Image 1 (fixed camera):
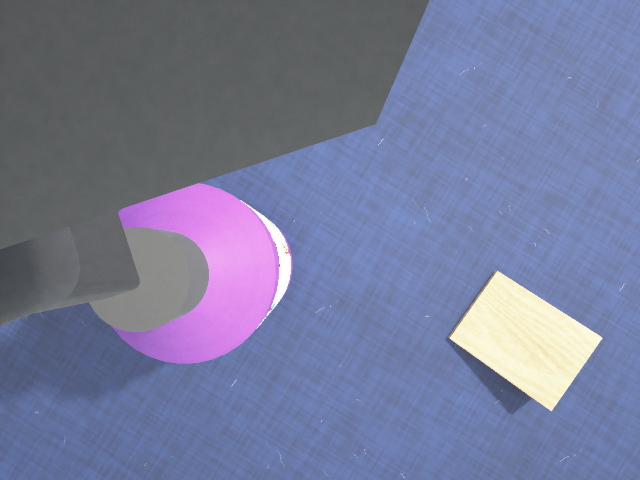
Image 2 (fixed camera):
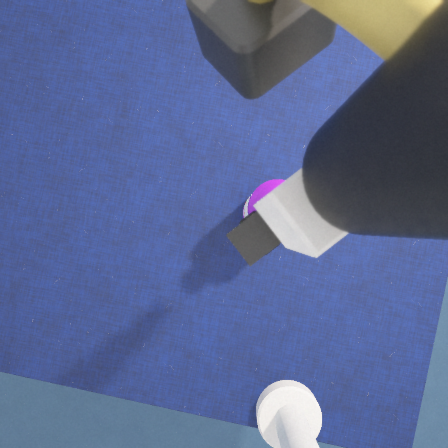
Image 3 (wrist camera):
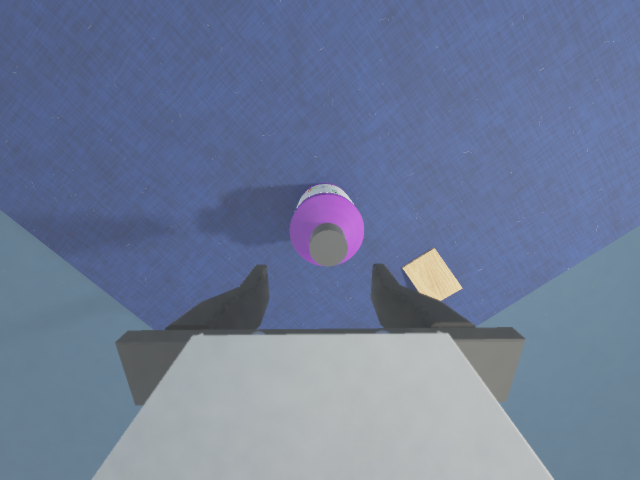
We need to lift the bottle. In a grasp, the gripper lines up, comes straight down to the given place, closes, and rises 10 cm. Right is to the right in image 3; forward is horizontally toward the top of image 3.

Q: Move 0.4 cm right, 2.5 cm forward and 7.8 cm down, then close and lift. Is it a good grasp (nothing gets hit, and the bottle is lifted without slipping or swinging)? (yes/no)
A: no

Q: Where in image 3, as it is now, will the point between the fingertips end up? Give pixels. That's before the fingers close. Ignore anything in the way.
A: (325, 203)

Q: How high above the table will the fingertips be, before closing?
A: 11.9 cm
